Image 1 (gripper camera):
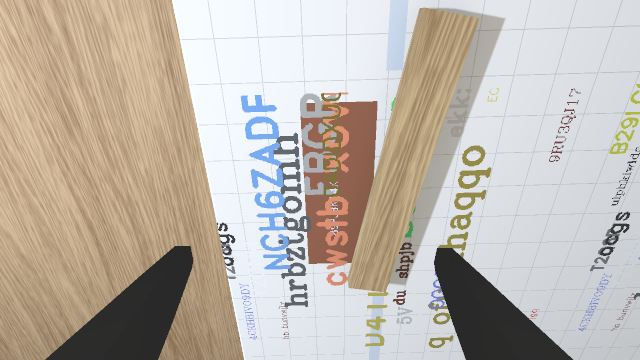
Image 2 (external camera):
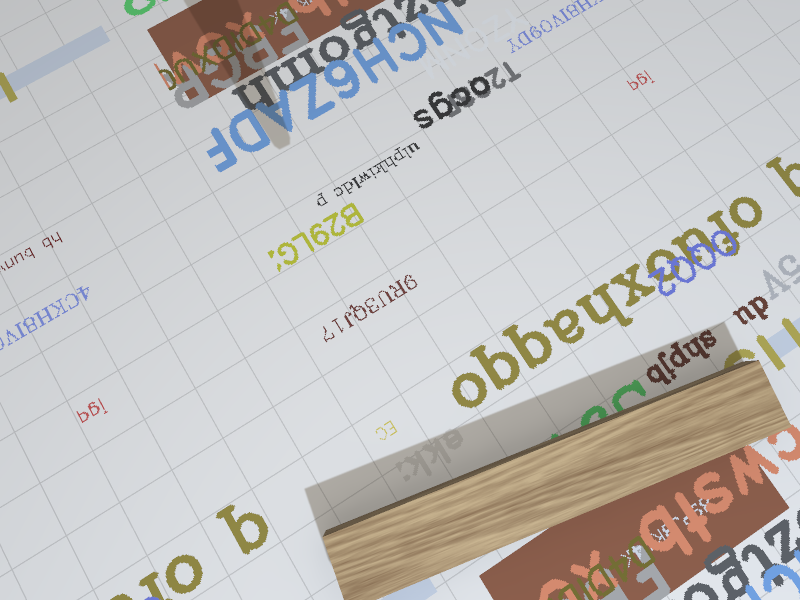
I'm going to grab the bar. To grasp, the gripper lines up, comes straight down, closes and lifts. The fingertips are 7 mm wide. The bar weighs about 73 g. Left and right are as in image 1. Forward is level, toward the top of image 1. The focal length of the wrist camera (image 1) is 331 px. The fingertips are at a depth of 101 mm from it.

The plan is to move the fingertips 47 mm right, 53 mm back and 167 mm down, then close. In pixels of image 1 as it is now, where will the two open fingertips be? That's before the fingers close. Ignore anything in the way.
(328, 173) and (417, 174)

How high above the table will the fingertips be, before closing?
6 mm

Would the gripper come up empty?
Yes.

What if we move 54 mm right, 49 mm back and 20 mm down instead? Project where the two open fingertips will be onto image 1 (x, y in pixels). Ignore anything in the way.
(356, 314) and (529, 314)

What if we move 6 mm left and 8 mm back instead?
(177, 273) and (413, 275)

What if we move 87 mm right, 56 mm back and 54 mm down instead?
(410, 269) and (549, 270)
